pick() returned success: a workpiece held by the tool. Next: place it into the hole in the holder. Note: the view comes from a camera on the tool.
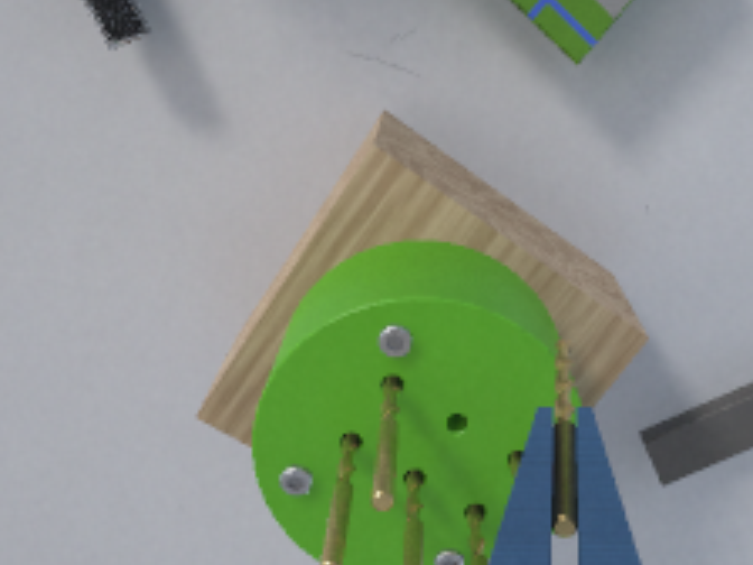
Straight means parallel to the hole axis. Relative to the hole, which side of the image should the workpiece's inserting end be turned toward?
Left
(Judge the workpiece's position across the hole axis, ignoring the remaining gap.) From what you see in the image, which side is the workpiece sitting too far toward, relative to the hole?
The right
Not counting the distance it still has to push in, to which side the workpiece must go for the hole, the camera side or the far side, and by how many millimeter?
To the far side, 16.7 mm.
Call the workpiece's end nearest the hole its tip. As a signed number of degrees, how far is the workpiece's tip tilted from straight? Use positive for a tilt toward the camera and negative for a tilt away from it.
+1.7°
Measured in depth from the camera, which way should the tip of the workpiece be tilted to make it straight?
Away from the camera
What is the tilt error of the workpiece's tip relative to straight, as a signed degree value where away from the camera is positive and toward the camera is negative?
-1.7°
